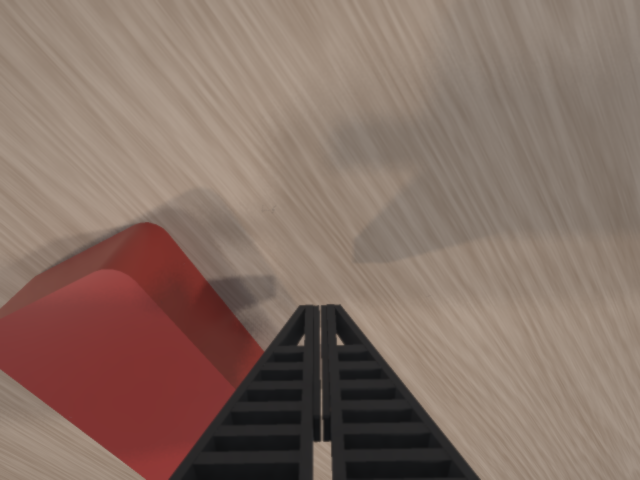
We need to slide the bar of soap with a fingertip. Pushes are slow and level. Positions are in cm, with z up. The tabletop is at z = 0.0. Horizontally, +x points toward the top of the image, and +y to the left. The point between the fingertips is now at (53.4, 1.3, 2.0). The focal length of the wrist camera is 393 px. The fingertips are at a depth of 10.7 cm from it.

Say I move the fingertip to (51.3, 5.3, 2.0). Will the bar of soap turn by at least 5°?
No.

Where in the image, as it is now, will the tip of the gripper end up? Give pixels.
(185, 372)

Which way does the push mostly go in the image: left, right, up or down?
left

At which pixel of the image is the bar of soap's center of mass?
(156, 367)
